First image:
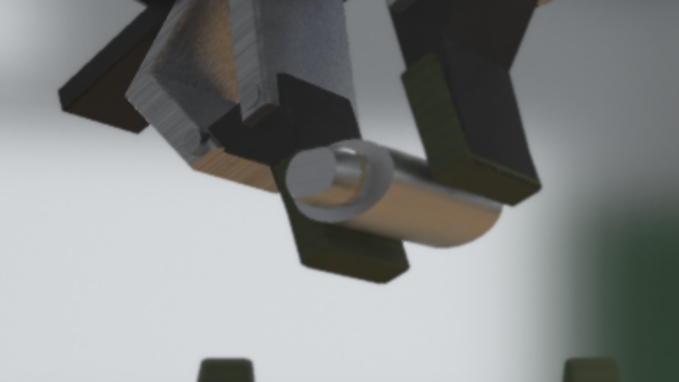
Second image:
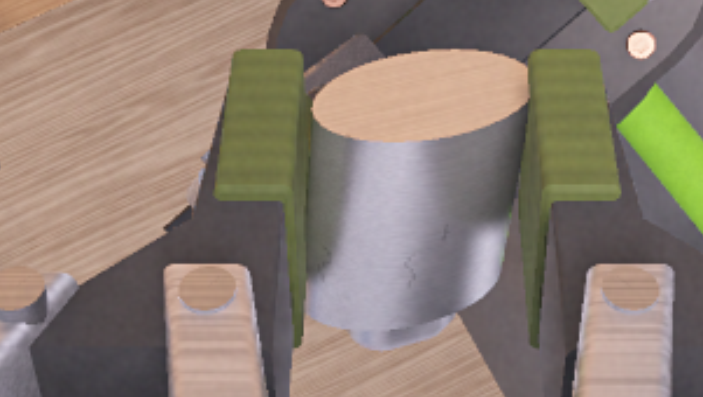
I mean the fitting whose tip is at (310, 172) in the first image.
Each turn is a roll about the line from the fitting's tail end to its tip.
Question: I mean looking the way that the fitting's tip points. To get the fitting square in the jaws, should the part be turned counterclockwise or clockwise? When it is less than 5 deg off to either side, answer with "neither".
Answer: Clockwise
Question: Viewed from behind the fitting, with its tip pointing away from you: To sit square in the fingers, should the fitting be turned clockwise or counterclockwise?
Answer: Clockwise
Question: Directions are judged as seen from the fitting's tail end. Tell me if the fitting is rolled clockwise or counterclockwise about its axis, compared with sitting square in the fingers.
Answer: Counterclockwise
